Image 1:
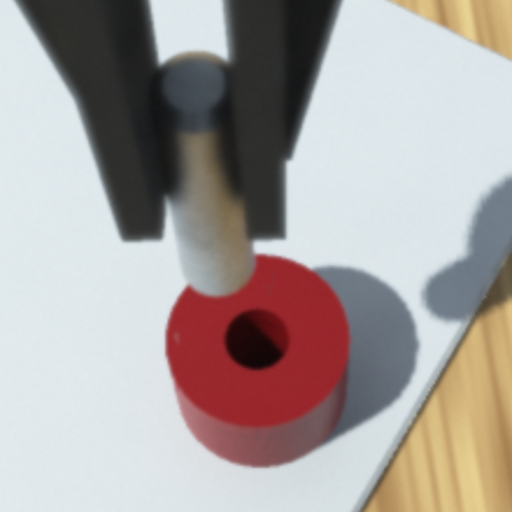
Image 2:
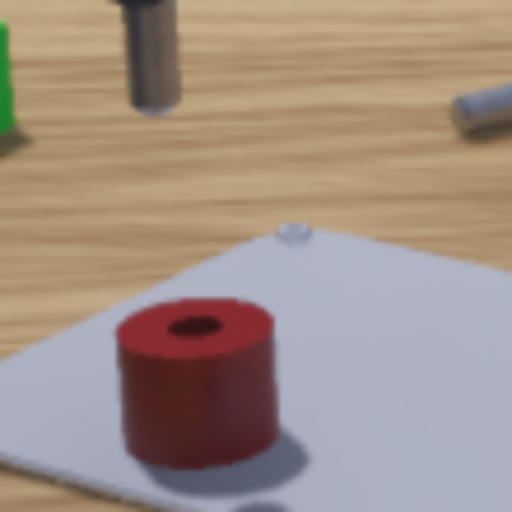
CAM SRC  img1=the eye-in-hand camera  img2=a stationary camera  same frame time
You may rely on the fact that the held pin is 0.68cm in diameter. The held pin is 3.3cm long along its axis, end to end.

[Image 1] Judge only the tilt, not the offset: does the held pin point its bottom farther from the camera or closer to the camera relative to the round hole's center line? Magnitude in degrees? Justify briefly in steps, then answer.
Bottom at x=218, y=266
30 mm back along its center line: x=196, y=104
If it were straight, that would be at x=195, y=104
The difference has a component of 0.2 px farther from the camera
At about 12.19 px/mm, that's 0.2 / 12.19 = 0.0 mm
Its rear end leans asin(0.0 / 30) = 0° that way
=> 0 deg
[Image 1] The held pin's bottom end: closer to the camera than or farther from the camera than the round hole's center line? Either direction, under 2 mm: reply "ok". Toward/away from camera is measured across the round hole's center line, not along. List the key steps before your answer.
Image 1: bottom at x=218, y=266, round hole at x=257, y=339
Image 2: bottom at x=155, y=109, round hole at x=195, y=326
Let g be the gap along the axis, d the offset away from image 1's camera, and s the offset to the right in image 1
s ≈ -3.0 mm
In image 1 it looks 6.9 mm out along the axis: 0.35 g + 0.94 d + 0.02 s = 6.9
In image 2 it looks 27.9 mm out along the axis: 0.92 g - 0.04 d - 0.38 s = 27.9
Solving: g = 28.9 mm, d = -3.4 mm
=> closer
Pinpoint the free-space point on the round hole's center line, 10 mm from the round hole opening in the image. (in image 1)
x=253, y=305
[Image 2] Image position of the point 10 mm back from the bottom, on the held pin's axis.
x=150, y=35
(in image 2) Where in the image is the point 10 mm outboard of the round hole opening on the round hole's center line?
x=190, y=255
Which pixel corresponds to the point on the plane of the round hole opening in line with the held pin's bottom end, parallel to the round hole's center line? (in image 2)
x=169, y=319
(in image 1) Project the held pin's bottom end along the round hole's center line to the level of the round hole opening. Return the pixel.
x=233, y=371
